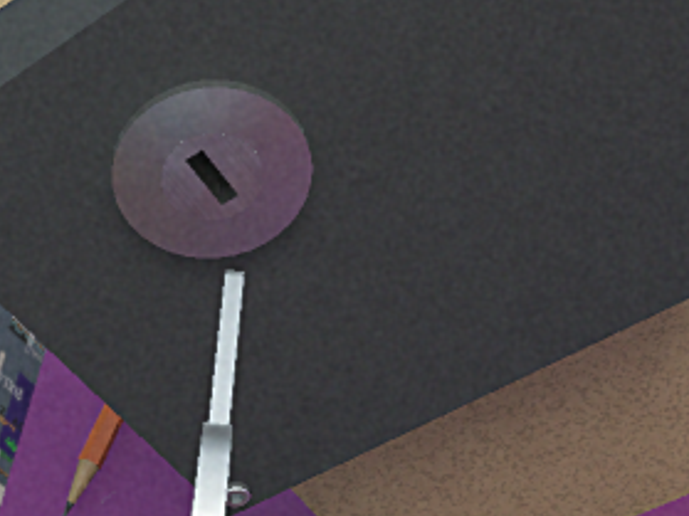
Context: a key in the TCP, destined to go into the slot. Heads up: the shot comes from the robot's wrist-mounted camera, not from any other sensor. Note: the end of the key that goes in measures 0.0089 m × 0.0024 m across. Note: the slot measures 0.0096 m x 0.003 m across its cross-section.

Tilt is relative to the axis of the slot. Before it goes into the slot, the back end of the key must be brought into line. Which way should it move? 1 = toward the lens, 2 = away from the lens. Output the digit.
1

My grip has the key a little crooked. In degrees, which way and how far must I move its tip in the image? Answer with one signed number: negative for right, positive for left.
10°

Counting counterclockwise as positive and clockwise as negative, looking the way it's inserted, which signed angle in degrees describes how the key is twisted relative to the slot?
-36°

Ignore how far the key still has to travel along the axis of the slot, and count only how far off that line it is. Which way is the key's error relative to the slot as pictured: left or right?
Right

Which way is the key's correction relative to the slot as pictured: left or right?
Left

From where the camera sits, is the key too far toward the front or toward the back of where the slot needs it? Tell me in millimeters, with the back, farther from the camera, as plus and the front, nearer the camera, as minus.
+3.3 mm
